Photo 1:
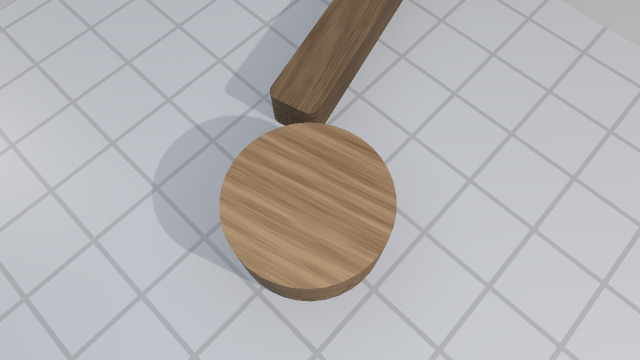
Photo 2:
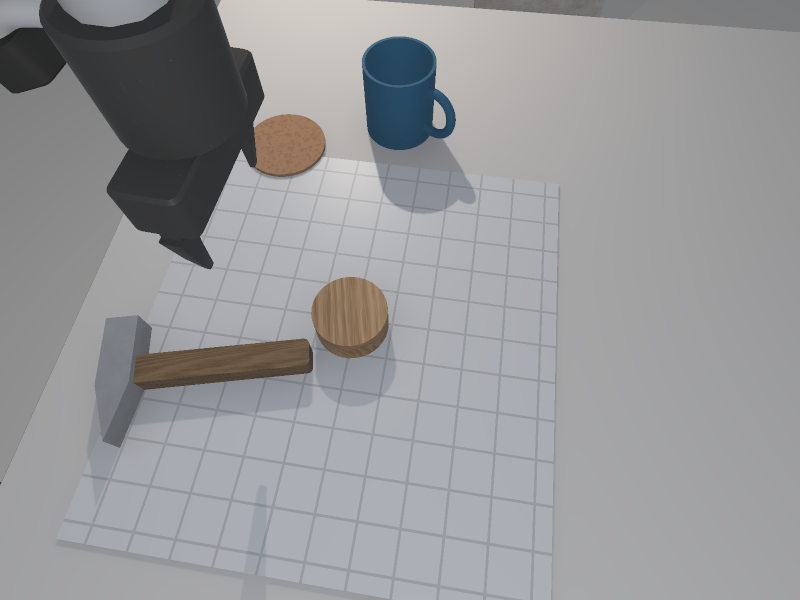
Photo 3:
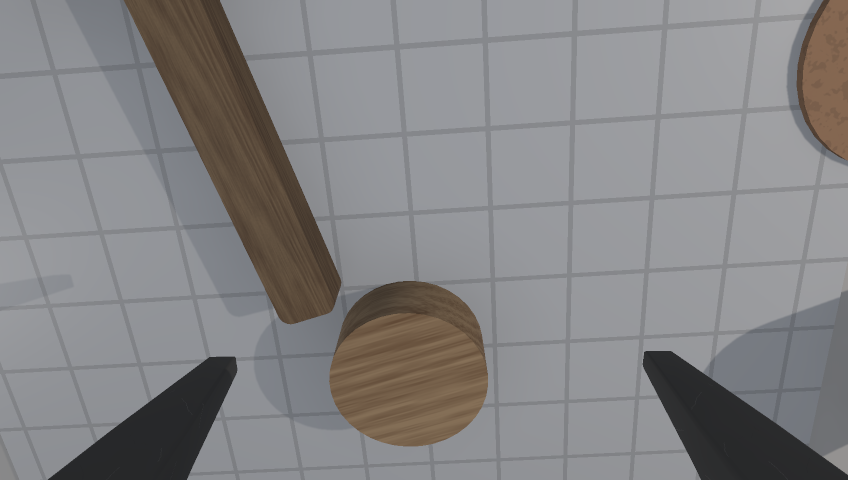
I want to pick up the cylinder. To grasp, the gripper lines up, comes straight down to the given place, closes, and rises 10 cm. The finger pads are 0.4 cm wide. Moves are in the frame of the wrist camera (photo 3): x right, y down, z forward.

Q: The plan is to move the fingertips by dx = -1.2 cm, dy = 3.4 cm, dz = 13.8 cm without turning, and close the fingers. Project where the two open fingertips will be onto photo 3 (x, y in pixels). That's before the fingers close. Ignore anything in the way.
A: [308, 374] and [501, 372]

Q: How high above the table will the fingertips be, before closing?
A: 2.0 cm

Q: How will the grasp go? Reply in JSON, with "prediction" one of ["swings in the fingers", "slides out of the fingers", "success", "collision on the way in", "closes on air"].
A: {"prediction": "success"}
